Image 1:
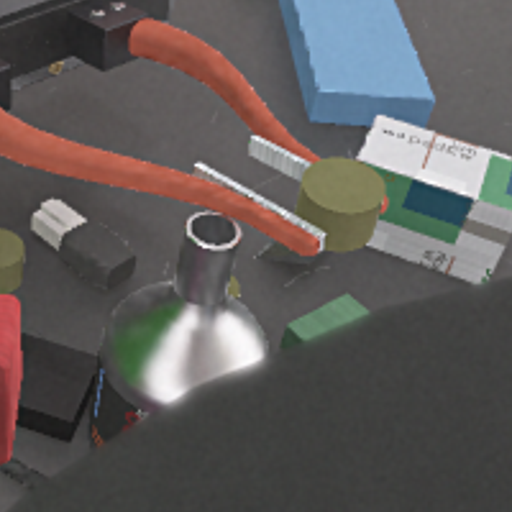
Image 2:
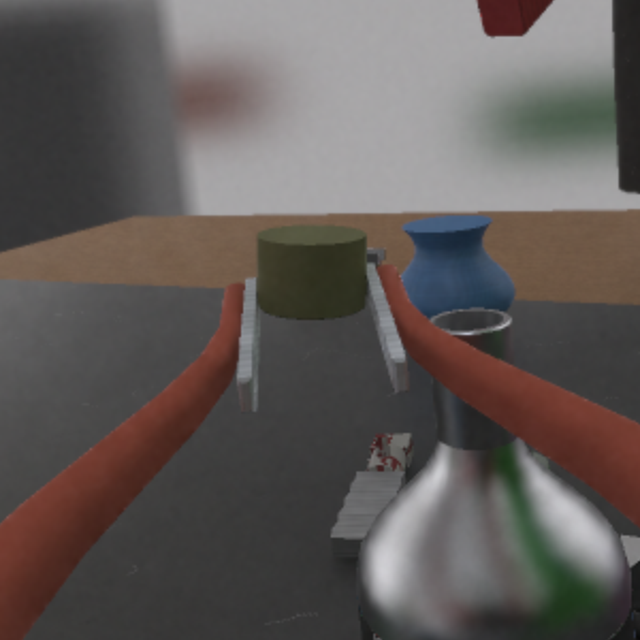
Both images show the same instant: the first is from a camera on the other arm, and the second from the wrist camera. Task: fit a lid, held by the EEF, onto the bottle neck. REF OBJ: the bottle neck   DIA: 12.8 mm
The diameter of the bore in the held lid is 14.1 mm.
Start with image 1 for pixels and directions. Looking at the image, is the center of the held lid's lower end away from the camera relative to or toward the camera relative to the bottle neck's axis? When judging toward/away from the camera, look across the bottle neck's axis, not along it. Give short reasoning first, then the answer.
Image 1: lower end at (333, 224), bottle neck at (213, 229)
Image 2: lower end at (312, 305), bottle neck at (468, 320)
Let g be the gap along the axis, d the offset away from image 1's camera, and s the offset to the right in image 1
s ≈ 25.3 mm
In image 1 it looks 7.1 mm out along the axis: 0.77 g + 0.64 d - 0.05 s = 7.1
In image 2 it looks 4.2 mm out along the axis: 0.96 g - 0.19 d + 0.21 s = 4.2
Solving: g = 1.2 mm, d = 11.7 mm
Answer: Away

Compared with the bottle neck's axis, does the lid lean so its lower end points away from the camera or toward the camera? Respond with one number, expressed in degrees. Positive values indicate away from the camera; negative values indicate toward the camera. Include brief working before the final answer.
If it were straight, the lid would be seen about 52° from end-on
It's seen about 47° from end-on
Its rear end leans 52 - 47 = 5° toward the camera, so its lower end points away from the camera
Answer: 5
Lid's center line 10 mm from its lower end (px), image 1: (341, 191)
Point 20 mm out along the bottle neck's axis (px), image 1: (230, 157)
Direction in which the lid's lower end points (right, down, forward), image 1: [0.00, 0.68, 0.74]
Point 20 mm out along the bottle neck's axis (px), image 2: (457, 188)
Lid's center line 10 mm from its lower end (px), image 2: (311, 246)
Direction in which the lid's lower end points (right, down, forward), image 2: [0.00, 0.99, 0.16]
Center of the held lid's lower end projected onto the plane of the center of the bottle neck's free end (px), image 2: (312, 311)
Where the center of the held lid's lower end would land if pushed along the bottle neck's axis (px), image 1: (332, 227)
